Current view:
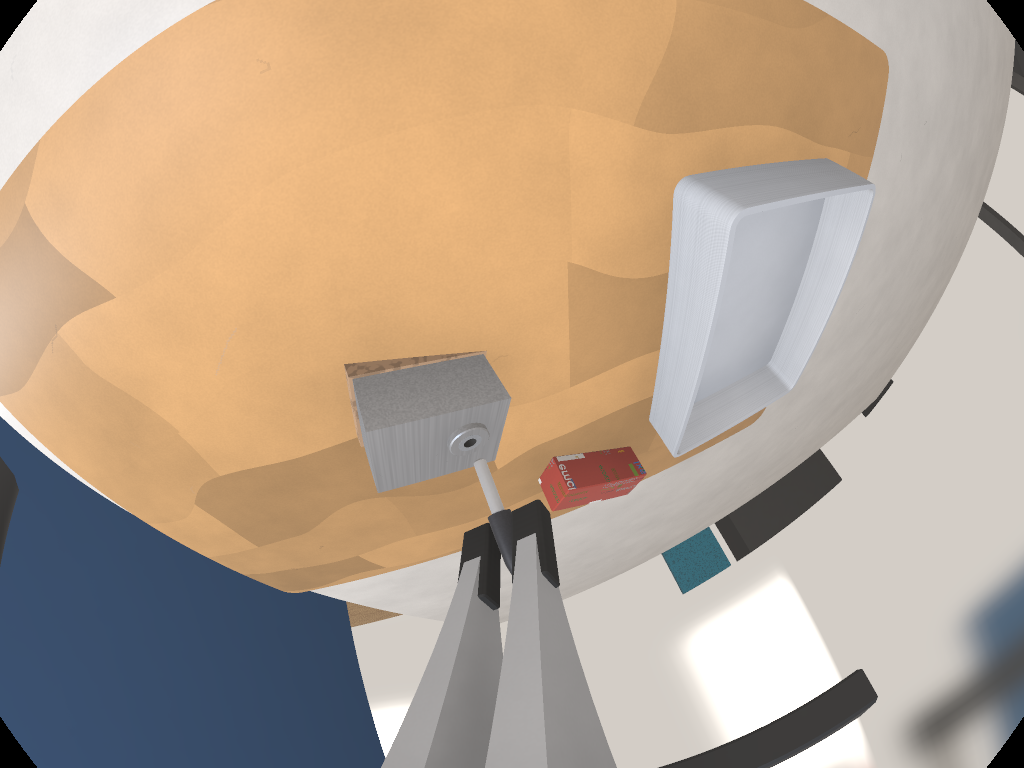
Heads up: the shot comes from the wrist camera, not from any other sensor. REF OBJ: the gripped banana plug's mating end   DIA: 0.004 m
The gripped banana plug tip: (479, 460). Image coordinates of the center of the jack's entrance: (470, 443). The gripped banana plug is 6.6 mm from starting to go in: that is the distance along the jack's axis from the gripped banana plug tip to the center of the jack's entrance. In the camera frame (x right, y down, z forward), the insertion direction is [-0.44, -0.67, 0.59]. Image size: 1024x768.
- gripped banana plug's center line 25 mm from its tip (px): (507, 535)
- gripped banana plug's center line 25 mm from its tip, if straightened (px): (515, 529)
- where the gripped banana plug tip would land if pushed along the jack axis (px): (470, 444)
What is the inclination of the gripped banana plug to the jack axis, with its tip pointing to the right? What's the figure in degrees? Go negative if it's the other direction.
7
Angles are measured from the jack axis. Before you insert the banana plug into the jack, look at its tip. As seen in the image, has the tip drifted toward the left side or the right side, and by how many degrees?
The right side, 7 degrees
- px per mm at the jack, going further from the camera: 1.7
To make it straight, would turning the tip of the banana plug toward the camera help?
No
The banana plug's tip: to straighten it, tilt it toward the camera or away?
Away, by 8°.
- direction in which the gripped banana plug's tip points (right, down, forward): [-0.35, -0.80, 0.49]
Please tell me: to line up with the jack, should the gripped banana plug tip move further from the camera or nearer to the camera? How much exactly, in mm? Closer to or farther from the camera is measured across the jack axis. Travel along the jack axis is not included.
nearer, 1 mm
